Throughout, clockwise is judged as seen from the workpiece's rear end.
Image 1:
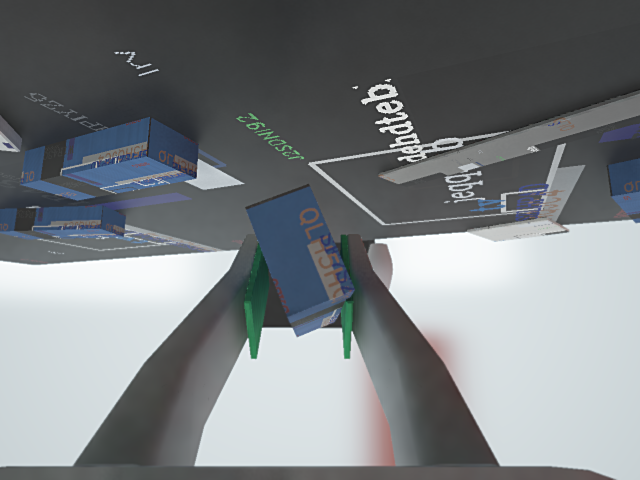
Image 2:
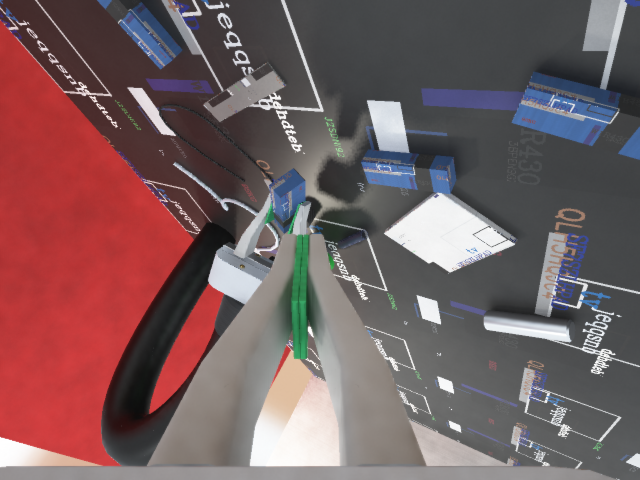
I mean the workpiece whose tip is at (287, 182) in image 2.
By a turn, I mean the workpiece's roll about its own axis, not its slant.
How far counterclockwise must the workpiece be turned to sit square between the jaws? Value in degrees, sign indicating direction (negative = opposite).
-22
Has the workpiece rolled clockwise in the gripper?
No
